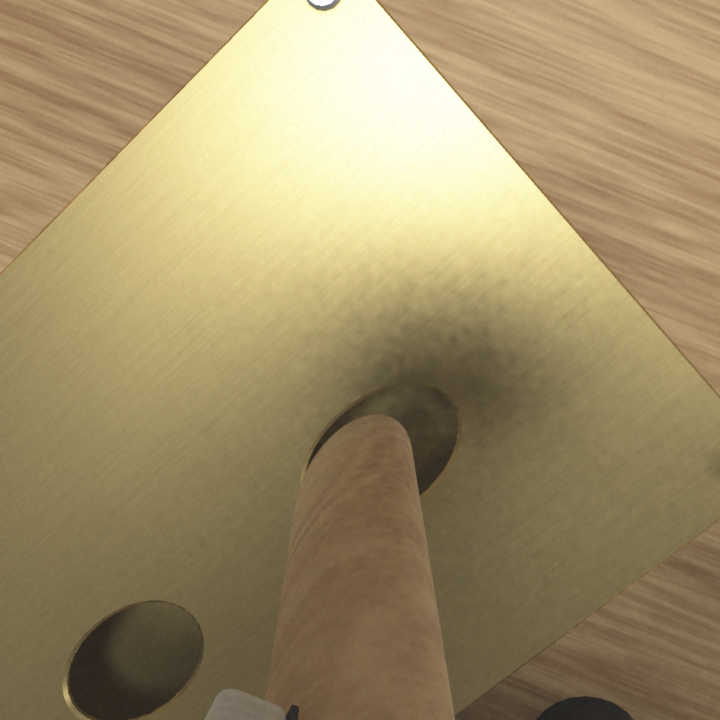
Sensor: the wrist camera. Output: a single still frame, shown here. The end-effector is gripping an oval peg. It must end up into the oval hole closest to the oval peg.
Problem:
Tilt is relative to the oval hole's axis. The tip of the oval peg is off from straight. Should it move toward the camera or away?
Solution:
away
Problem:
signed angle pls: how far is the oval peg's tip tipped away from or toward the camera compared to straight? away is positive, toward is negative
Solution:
-5.5°
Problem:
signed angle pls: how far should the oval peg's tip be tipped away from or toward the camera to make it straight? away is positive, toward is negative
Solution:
+5.5°
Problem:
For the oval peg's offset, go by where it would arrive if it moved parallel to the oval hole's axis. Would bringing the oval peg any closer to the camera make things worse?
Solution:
No
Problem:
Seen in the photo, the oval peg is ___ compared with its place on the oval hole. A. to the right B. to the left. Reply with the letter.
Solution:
B
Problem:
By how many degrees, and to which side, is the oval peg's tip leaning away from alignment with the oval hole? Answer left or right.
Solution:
7.4 degrees, left
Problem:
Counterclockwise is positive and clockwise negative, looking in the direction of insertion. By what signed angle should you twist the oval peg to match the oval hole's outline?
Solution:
-21.7°
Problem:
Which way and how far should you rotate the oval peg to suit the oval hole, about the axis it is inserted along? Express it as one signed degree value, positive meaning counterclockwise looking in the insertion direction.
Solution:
-21.7°
